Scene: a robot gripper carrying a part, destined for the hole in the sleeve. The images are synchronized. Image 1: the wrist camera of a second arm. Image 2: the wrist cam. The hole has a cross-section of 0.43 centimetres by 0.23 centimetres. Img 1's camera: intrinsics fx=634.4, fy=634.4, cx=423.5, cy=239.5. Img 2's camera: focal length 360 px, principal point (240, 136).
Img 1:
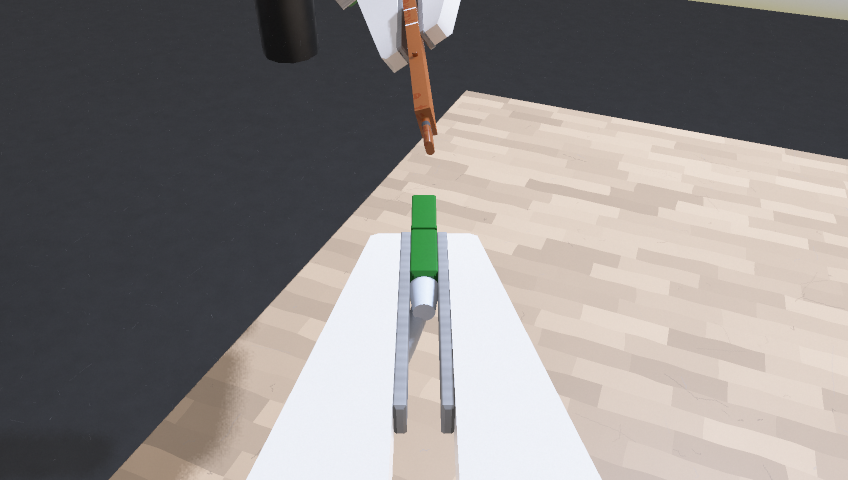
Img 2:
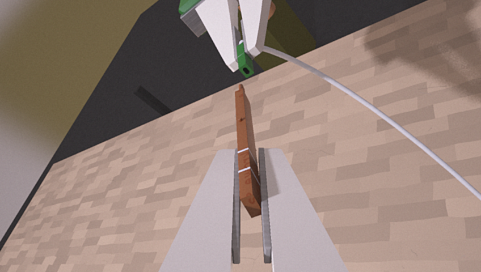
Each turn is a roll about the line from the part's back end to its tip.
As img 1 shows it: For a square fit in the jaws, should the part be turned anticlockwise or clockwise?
Anticlockwise

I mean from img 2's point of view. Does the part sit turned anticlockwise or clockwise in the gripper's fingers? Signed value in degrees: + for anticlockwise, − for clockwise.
22.3

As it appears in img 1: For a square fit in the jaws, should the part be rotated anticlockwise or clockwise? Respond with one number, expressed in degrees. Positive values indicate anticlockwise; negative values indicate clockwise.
22.3

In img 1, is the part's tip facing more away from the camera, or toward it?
Toward
